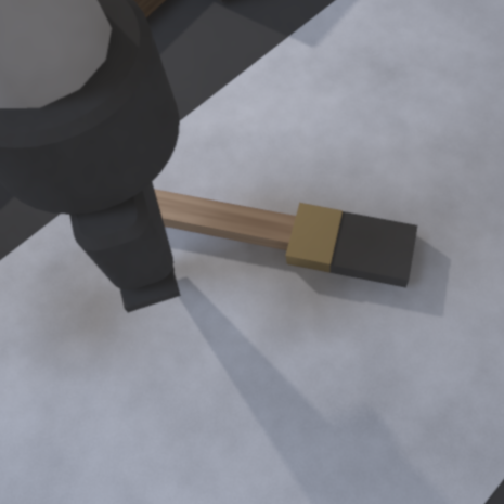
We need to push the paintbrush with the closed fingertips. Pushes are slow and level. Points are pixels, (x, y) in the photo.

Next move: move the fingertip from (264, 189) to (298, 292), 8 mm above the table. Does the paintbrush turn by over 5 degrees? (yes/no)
yes
